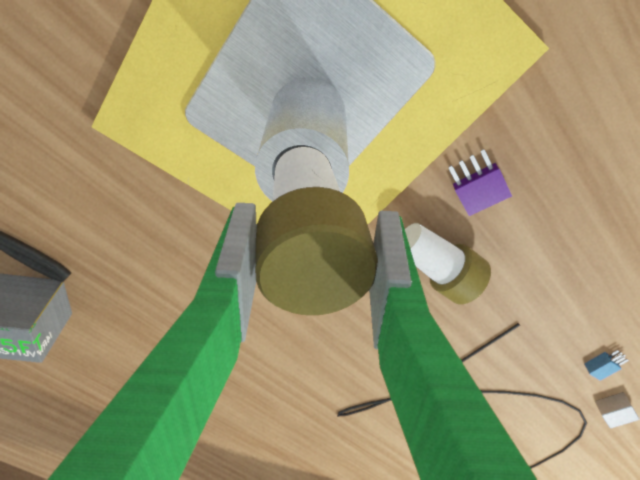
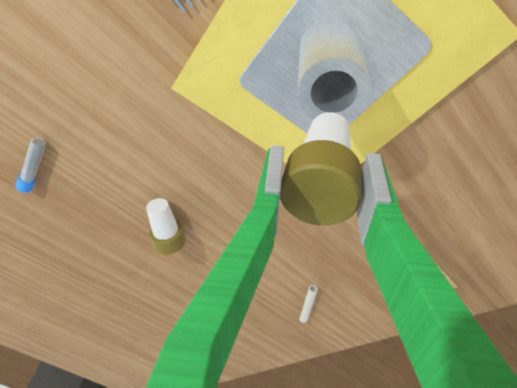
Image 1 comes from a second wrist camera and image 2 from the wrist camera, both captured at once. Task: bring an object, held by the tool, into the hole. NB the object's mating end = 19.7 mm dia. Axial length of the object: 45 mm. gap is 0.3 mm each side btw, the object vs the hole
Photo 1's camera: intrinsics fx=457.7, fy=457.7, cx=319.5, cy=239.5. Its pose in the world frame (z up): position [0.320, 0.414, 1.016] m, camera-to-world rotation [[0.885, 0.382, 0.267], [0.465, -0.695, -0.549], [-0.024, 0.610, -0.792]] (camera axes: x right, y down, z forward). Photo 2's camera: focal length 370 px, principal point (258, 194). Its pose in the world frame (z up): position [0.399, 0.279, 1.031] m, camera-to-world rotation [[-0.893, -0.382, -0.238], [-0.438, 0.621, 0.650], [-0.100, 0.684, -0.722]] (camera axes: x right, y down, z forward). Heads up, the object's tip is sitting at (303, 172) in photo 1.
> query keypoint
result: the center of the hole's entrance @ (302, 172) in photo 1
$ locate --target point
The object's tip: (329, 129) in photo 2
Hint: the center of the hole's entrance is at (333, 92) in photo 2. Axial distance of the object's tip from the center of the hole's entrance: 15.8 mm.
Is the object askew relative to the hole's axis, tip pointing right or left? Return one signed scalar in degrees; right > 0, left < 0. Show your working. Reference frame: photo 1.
Tip at (303, 172)
30 mm back along its center line: (312, 235)
If it were straight, that would be at (296, 232)
The difference has a component of 15.9 px right
At about 4.09 px/mm, that's 15.9 / 4.09 = 3.9 mm
Its back end leans asin(3.9 / 30) = 7° that way, so its tip points left
=> -7
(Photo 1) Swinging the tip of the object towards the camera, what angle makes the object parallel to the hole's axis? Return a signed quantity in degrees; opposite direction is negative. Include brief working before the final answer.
If it were straight, the object would be seen about 29° from end-on
It's seen about 31° from end-on
Its back end leans 31 - 29 = 2° farther from the camera, so its tip points closer to the camera
=> -2
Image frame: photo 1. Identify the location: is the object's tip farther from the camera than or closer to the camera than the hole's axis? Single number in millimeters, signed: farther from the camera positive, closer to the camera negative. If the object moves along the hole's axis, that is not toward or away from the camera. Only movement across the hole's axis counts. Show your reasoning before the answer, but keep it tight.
Photo 1: tip at (303, 172), hole at (302, 172)
Photo 2: tip at (329, 129), hole at (333, 92)
Let g be the gap along the axis, d the offset away from photo 1's camera, and s the offset to the right in photo 1
s ≈ 0.3 mm
In photo 1 it looks -0.2 mm out along the axis: 0.49 g + 0.87 d = -0.2
In photo 2 it looks 15.0 mm out along the axis: 0.47 g - 0.84 d - 0.27 s = 15.0
Solving: g = 15.8 mm, d = -9.1 mm
=> -9.1
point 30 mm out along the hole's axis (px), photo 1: (296, 224)
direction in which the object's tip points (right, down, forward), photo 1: [-0.10, -0.63, 0.77]
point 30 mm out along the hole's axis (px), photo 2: (337, 130)
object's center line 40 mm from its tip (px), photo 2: (320, 190)
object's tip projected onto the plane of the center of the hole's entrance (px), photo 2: (328, 110)
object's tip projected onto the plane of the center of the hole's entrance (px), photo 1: (305, 148)
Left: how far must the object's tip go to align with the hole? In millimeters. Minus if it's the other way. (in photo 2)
-3.0
